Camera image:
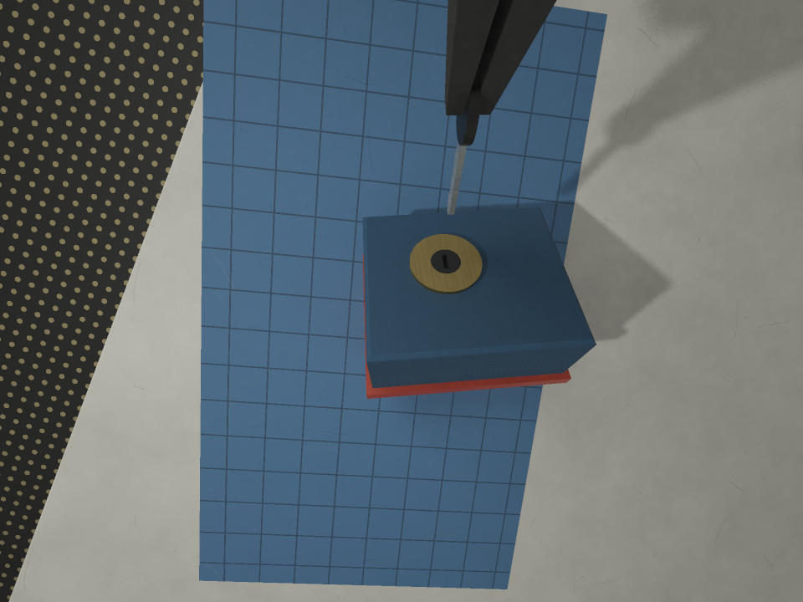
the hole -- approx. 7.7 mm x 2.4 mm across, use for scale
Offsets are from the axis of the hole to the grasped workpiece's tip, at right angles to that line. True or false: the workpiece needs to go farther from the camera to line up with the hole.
False

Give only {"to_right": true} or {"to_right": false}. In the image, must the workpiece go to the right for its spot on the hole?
{"to_right": true}

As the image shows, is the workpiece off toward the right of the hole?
No
